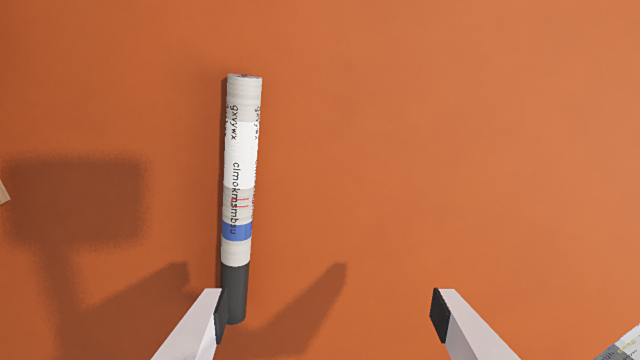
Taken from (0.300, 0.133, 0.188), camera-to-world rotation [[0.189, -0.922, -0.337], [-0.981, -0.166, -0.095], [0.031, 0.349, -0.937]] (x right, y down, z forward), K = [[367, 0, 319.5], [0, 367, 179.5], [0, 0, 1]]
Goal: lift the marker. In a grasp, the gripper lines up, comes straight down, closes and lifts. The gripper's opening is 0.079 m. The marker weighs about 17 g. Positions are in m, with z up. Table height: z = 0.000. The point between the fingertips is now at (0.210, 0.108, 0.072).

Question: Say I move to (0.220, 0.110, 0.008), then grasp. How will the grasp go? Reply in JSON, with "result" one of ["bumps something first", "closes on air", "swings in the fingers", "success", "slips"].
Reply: {"result": "bumps something first"}

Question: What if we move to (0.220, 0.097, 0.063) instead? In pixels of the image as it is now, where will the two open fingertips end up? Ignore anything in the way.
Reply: (262, 268) and (457, 269)

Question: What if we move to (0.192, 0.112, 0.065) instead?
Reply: (216, 323) and (404, 322)

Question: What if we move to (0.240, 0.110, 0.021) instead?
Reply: (250, 182) and (411, 184)

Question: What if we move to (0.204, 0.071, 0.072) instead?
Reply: (317, 325) and (511, 324)

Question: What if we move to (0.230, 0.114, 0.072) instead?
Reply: (216, 254) and (431, 255)

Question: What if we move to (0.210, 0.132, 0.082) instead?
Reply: (150, 312) and (374, 312)

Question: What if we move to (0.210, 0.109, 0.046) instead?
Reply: (236, 263) and (411, 264)

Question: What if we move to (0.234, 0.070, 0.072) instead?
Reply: (335, 263) and (543, 264)
